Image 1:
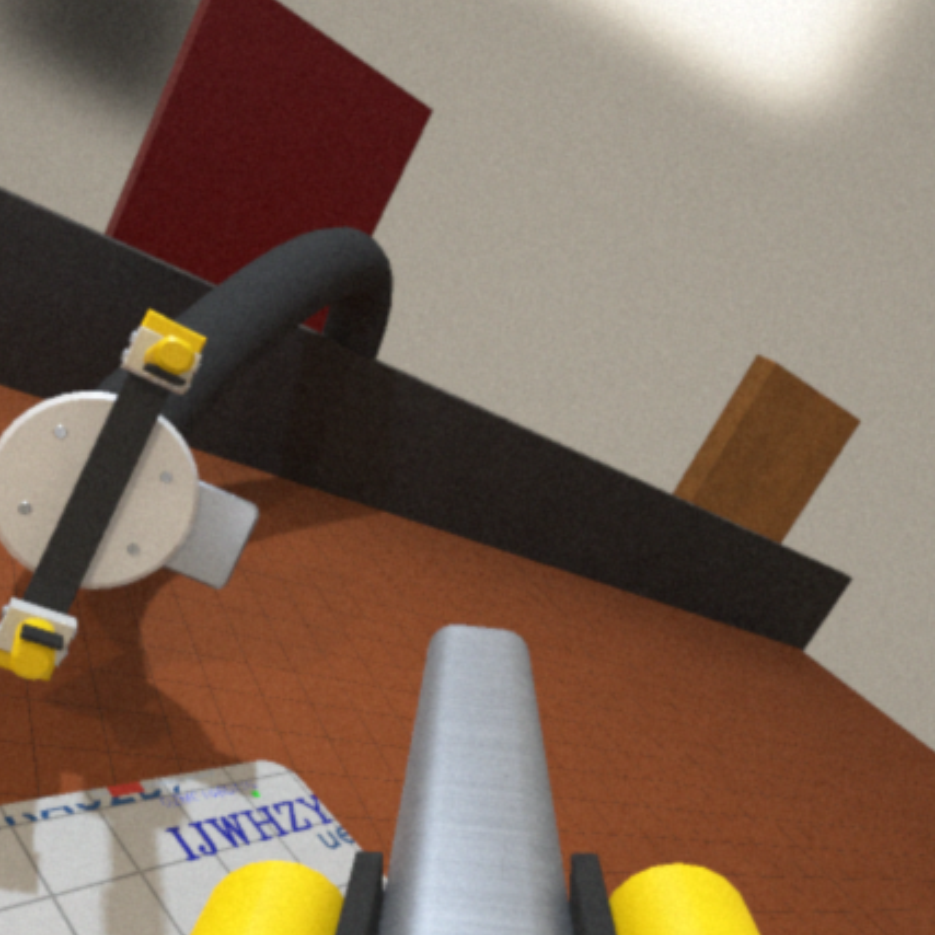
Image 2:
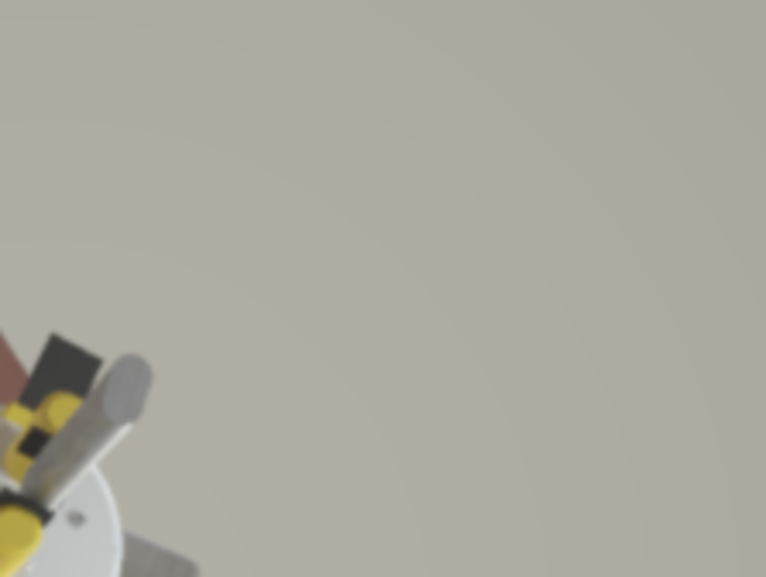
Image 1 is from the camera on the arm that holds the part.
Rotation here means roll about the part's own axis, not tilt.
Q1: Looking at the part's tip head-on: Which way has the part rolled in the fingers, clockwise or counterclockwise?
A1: Counterclockwise

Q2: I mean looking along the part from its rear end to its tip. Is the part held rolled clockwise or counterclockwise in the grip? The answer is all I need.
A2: Clockwise

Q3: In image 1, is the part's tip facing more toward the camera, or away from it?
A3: Away
